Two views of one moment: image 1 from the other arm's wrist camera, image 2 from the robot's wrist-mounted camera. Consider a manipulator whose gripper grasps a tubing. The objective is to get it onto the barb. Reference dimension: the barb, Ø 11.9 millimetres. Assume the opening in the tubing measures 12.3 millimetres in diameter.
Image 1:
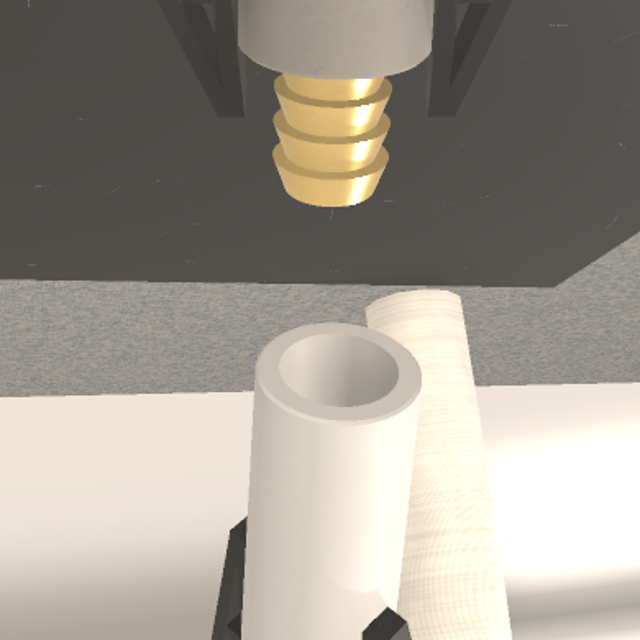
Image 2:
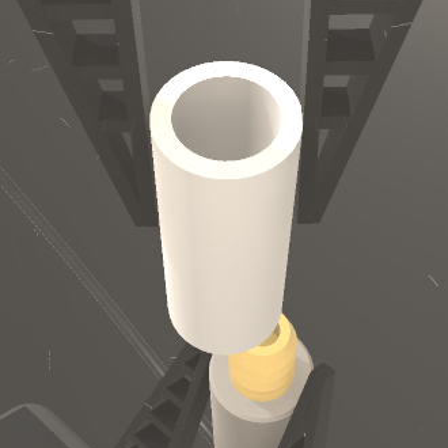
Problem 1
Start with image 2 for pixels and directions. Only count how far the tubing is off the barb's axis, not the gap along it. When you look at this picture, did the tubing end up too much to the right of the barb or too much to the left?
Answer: left

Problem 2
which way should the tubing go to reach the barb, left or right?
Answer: right

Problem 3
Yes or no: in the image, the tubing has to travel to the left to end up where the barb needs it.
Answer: No

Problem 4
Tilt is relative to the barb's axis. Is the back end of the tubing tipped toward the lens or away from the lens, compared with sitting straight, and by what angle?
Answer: Toward the lens, 2°

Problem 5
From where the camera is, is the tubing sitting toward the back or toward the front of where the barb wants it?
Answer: front
